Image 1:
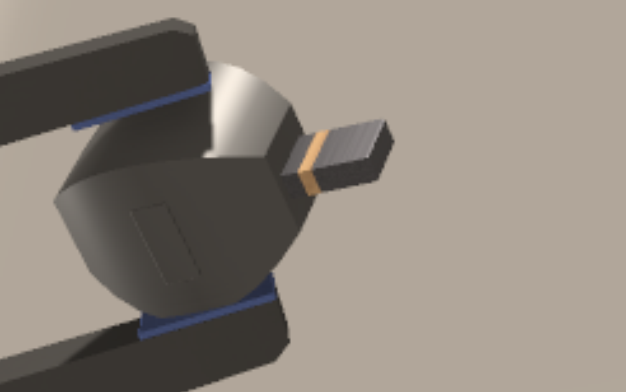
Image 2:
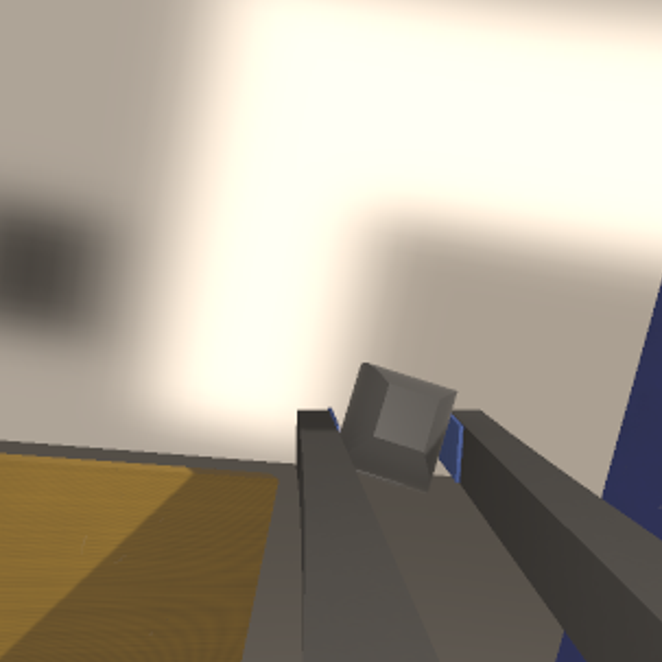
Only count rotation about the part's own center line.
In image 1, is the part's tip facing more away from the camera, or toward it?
toward
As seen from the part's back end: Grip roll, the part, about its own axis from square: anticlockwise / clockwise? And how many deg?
clockwise, 18 degrees
